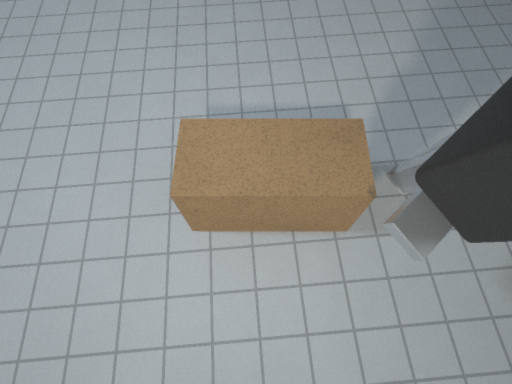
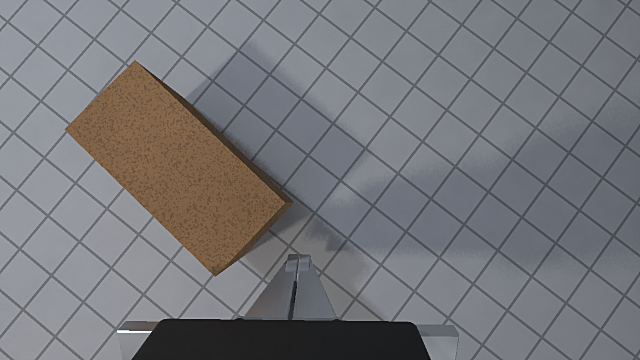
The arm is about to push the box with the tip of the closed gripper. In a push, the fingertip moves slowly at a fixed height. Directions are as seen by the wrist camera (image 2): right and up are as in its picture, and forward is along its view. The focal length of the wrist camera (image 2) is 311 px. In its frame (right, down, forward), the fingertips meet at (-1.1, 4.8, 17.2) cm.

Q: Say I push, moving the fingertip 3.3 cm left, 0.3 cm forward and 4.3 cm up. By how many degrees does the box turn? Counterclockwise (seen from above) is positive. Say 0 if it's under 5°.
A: 8
